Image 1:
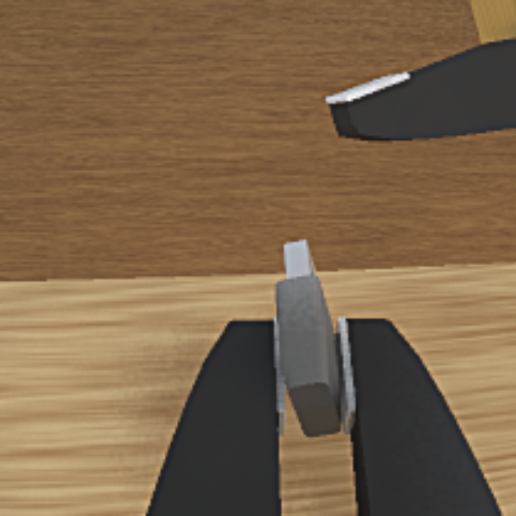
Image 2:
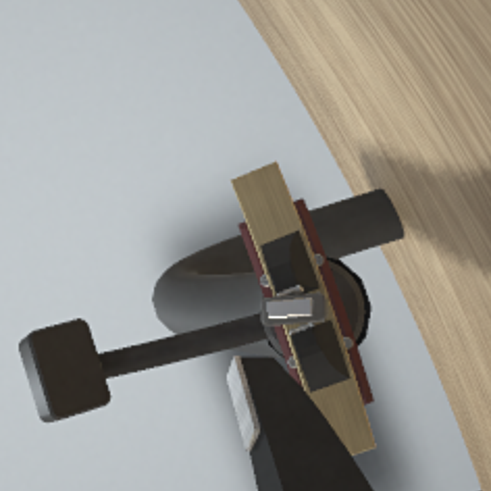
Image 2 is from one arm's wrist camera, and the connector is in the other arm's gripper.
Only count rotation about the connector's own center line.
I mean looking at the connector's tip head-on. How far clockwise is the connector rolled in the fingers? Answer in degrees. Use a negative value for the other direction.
15
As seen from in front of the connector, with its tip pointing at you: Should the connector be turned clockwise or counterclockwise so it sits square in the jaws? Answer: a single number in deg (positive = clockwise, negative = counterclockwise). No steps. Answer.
-15
